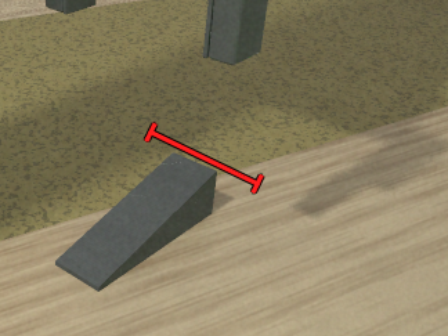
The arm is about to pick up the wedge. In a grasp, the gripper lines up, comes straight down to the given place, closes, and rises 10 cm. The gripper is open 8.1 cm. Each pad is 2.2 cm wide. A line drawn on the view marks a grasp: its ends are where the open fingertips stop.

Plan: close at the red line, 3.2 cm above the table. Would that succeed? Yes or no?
No
